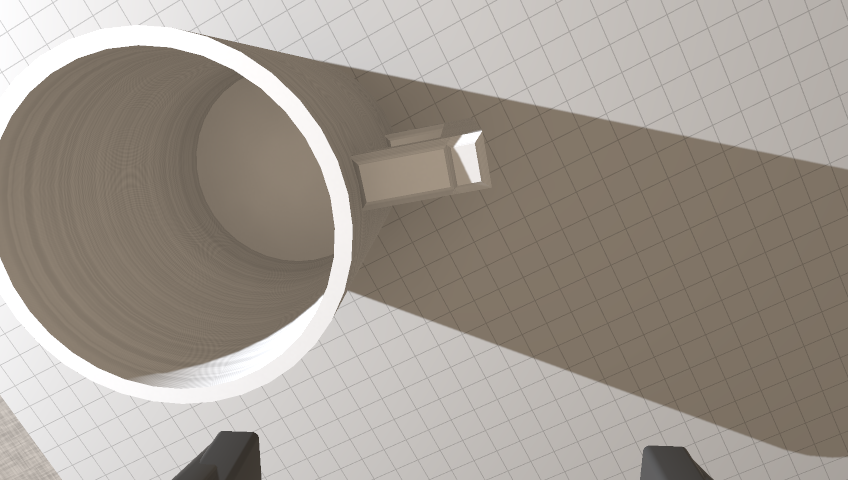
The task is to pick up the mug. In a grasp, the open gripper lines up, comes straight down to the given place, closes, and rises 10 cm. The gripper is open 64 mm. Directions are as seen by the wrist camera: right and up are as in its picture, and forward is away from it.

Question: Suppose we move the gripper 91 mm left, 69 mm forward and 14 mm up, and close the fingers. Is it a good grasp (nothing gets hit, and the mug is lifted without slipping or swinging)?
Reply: No

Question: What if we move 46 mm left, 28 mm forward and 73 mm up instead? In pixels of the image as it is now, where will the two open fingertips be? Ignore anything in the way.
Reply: [84, 80] and [376, 82]

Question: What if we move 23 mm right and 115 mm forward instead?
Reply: [411, 346] and [590, 351]

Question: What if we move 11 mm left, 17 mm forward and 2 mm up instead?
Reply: [229, 423] and [550, 433]
